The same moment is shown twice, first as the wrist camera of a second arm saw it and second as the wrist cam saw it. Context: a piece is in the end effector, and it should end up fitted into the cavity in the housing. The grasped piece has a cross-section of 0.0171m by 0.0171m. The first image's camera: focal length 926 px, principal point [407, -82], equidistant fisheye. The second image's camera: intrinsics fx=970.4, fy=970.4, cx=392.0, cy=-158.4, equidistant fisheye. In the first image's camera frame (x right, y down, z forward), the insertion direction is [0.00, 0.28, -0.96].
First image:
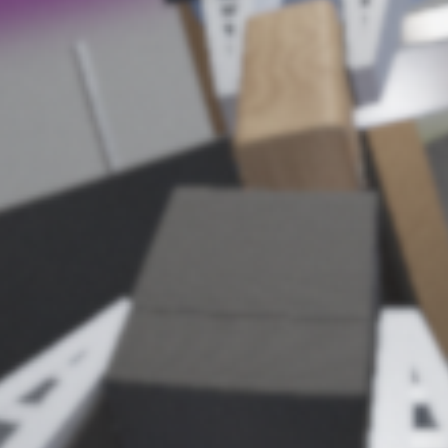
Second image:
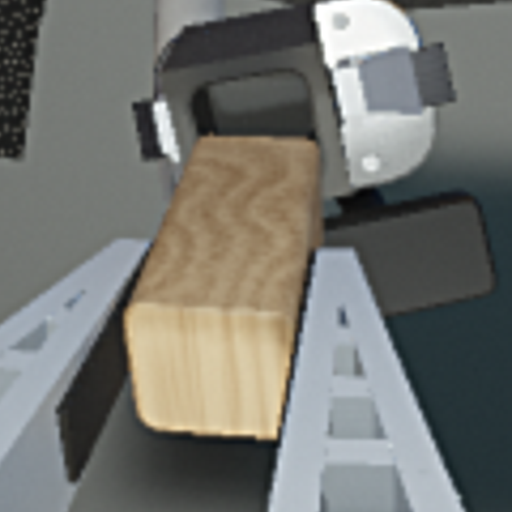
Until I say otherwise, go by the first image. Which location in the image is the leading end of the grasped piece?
[300, 178]
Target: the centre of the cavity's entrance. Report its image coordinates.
[281, 270]
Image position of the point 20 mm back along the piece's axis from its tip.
[298, 104]
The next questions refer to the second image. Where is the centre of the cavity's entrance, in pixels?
[256, 135]
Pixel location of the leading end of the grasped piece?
[258, 191]
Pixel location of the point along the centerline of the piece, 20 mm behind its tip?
[238, 272]
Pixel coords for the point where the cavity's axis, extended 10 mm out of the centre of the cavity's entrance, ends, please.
[253, 156]
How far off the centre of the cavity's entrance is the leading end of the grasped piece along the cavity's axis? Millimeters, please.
20.2 mm
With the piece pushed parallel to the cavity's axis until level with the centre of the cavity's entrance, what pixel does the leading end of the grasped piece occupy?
[262, 144]
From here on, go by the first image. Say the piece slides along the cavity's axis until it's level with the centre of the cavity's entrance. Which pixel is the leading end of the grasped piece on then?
[285, 260]
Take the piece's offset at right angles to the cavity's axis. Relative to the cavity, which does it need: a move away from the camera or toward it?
away
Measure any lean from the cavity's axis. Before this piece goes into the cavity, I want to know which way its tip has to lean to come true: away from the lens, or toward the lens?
Toward the lens
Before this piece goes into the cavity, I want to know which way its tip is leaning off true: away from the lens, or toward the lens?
Away from the lens
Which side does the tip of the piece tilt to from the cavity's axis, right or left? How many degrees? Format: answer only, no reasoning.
8° right
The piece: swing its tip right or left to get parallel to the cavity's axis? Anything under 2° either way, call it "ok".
left
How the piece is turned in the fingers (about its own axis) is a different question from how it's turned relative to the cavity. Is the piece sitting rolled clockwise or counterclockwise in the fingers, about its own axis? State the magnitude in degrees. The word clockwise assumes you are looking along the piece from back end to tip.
0°
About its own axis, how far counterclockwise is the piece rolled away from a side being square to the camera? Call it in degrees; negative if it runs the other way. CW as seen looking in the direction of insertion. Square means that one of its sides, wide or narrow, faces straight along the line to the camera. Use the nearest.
-13
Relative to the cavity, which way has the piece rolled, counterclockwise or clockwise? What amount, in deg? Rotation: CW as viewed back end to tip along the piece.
11° clockwise
